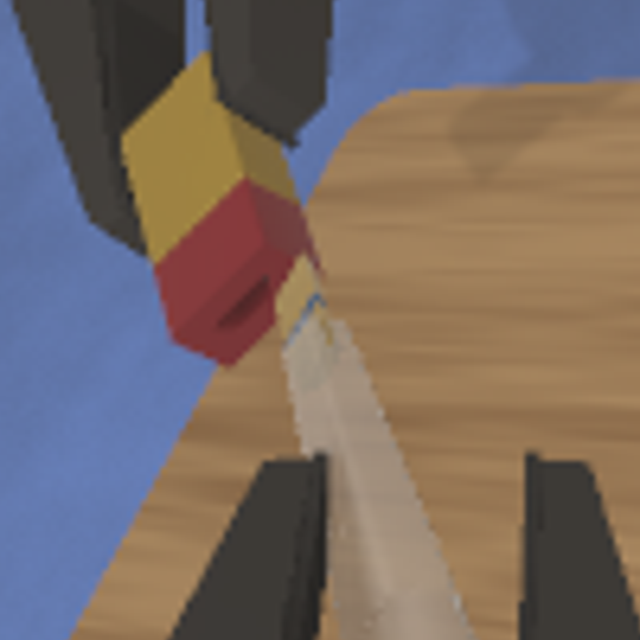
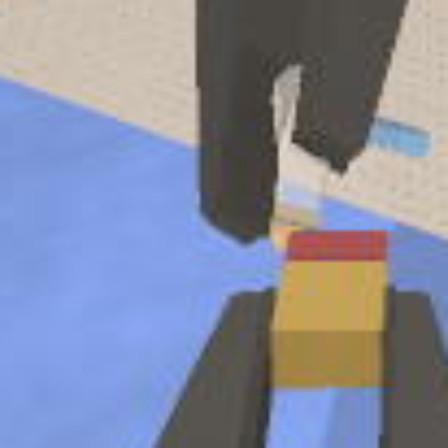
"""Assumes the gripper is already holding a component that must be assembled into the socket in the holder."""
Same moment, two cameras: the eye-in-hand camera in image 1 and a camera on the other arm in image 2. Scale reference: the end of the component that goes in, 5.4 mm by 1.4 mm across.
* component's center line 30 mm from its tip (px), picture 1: [388, 582]
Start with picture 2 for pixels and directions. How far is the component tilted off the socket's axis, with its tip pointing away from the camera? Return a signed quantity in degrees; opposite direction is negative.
0
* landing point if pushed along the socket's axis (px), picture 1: [289, 257]
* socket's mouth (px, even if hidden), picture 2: [338, 259]
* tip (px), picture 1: [295, 278]
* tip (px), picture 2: [291, 247]
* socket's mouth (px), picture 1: [247, 306]
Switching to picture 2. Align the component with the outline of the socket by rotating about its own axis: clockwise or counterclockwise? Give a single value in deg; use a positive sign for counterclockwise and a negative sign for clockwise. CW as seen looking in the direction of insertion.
-17
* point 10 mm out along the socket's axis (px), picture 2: [342, 224]
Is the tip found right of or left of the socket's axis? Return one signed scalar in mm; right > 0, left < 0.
-5.4
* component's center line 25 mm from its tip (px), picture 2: [305, 165]
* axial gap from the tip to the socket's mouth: 2.3 mm
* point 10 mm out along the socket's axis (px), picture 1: [274, 400]
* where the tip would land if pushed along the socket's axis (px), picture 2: [289, 255]
